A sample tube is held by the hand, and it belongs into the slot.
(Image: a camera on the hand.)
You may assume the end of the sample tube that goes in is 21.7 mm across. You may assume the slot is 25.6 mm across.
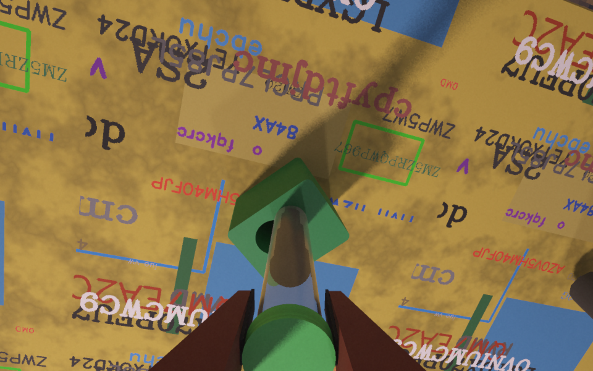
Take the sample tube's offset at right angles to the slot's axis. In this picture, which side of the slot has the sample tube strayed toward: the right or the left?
It has strayed toward the right.
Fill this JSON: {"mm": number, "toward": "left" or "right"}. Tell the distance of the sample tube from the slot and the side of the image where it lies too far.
{"mm": 12.0, "toward": "right"}
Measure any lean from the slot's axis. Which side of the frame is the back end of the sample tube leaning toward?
Left
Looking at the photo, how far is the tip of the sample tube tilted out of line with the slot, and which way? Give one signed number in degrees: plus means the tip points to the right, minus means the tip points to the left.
4.1°
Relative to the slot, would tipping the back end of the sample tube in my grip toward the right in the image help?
Yes
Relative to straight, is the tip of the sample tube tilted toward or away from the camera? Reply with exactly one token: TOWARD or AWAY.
AWAY
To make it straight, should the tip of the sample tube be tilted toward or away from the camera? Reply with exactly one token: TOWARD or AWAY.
TOWARD
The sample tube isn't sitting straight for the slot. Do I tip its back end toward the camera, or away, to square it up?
Away
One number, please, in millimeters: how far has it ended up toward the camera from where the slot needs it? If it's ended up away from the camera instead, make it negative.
+11.2 mm
